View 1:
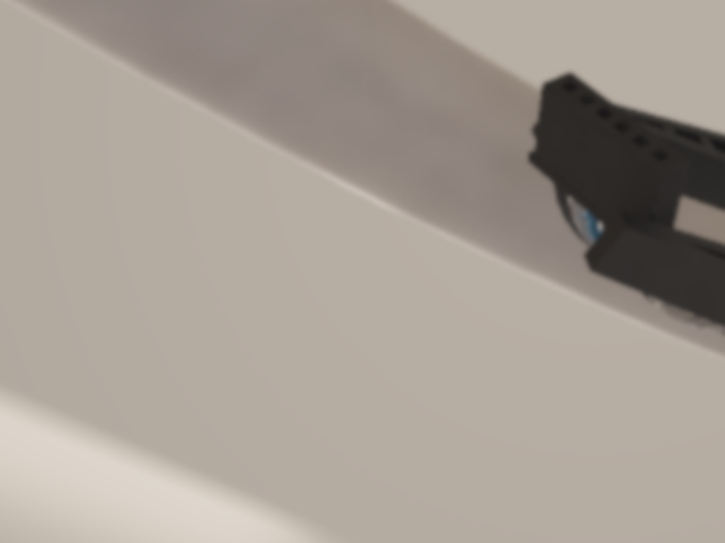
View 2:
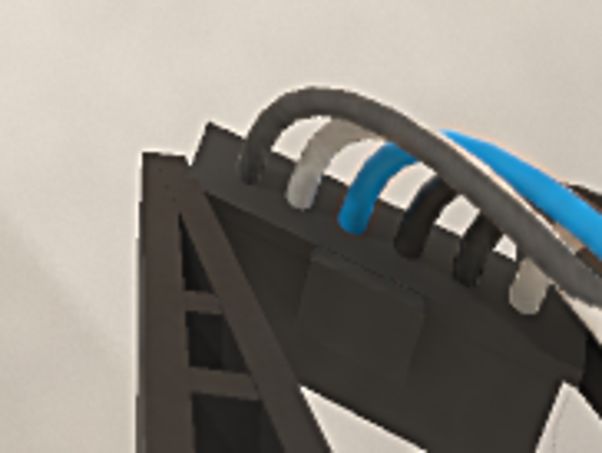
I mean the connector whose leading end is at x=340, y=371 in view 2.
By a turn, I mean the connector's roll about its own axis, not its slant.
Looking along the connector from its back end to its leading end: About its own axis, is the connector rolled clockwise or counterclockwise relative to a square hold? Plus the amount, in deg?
Clockwise, 25 degrees
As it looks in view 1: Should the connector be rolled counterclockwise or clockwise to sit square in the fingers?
Clockwise
